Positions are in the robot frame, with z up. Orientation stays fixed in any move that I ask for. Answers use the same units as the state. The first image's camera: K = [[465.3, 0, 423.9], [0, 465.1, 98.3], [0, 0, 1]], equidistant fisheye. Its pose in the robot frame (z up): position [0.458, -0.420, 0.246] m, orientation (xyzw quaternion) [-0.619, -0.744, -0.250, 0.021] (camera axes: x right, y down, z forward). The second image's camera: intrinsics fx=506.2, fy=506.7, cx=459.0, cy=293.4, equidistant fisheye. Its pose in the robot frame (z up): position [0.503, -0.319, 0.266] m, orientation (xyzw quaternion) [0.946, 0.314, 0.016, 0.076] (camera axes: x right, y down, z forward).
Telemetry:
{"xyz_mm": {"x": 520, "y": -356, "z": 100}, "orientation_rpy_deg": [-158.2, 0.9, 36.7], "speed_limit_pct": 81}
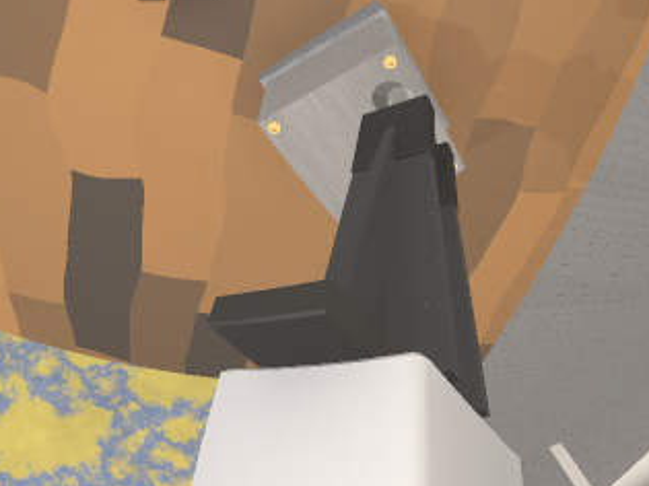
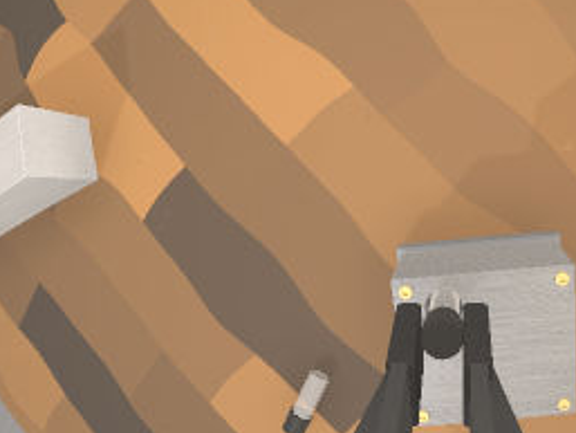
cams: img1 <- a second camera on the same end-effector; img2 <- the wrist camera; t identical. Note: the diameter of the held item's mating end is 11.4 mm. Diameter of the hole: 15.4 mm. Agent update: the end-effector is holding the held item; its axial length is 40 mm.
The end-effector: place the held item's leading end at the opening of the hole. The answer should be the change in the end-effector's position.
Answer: {"x": 2, "y": -3, "z": -3}
